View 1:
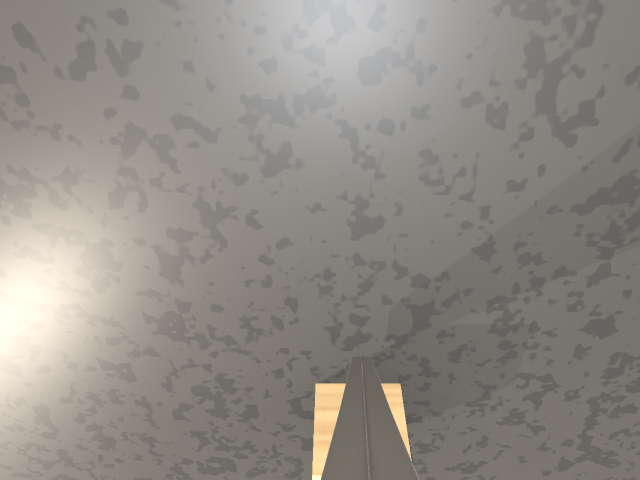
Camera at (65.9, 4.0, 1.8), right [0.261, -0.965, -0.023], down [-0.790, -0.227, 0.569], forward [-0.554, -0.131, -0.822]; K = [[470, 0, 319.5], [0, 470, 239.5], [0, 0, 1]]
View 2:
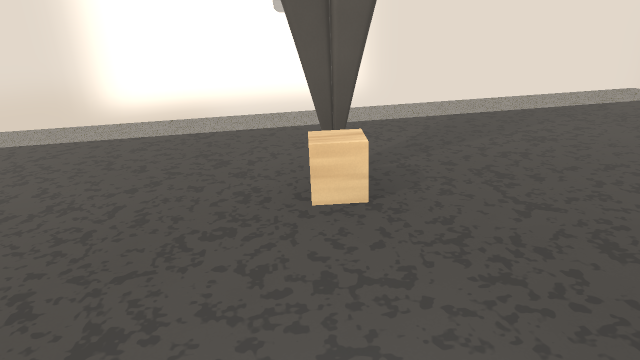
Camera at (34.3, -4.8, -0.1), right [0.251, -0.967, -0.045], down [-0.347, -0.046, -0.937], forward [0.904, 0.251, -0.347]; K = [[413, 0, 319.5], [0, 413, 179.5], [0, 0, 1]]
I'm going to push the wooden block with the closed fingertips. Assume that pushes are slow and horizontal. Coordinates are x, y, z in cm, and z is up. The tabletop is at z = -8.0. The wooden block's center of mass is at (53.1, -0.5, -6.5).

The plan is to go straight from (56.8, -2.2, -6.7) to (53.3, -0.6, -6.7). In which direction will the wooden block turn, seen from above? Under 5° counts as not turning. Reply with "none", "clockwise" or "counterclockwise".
clockwise
